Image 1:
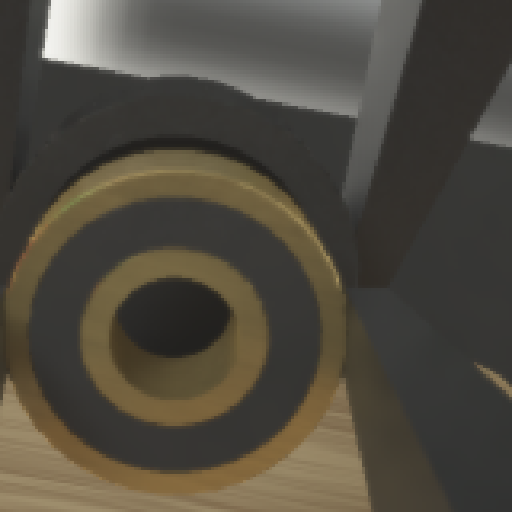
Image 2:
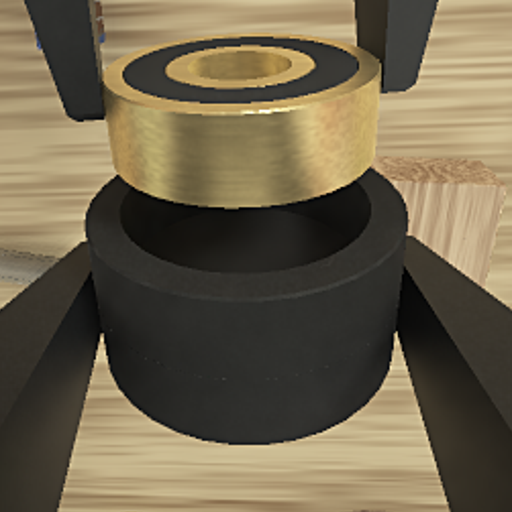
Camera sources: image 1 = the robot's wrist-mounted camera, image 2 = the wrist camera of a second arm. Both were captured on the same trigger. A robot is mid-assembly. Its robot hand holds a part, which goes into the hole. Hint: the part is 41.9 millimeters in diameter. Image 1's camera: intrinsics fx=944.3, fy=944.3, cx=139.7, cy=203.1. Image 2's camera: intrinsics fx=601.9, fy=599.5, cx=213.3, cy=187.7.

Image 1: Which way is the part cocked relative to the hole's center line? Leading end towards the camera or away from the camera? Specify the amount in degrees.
Towards, 0.2 deg

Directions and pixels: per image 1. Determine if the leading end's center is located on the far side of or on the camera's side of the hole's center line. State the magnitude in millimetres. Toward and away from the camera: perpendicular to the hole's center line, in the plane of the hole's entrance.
Far side, 0.1 mm

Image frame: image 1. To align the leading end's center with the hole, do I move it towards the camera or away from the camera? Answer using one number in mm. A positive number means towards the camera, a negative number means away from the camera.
0.1
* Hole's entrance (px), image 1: (173, 278)
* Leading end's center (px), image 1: (173, 303)
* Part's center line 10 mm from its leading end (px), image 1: (174, 329)
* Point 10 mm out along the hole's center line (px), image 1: (173, 301)
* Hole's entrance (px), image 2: (243, 200)
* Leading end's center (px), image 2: (242, 144)
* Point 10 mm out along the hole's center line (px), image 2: (242, 147)
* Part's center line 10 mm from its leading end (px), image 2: (240, 85)
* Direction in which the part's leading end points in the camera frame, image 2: [0.05, 0.89, 0.46]
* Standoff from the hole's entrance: 10.3 mm
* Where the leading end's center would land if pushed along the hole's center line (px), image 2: (243, 200)
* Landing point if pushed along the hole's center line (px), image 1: (173, 279)

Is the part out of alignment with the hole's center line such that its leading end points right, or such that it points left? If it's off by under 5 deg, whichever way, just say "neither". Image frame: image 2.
neither
